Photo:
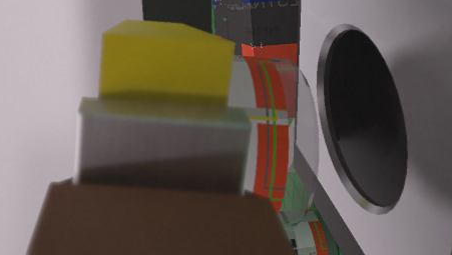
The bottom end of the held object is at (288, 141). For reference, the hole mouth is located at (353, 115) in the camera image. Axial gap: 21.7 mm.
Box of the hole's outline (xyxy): [318, 29, 403, 207]
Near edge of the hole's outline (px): (398, 109)
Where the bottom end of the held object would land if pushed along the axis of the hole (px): (353, 135)
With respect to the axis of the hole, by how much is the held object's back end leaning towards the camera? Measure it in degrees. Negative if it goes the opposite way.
3
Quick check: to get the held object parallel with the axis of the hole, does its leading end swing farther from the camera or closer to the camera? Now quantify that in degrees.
Closer, 3°
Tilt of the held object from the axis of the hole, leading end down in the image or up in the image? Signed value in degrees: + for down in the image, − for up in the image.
9
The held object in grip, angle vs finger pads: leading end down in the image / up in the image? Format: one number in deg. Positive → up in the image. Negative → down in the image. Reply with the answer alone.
0
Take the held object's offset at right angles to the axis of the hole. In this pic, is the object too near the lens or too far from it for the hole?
Too far
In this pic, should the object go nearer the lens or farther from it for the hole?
Nearer
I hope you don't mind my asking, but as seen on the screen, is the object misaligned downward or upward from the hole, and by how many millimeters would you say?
Downward, 6.5 mm
